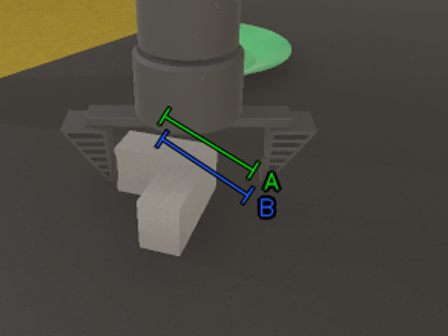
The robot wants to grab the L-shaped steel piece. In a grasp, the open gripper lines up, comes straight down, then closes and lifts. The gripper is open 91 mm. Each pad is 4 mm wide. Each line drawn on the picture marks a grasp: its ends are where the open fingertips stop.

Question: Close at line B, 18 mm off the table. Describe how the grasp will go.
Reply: It slips out as the fingers close.
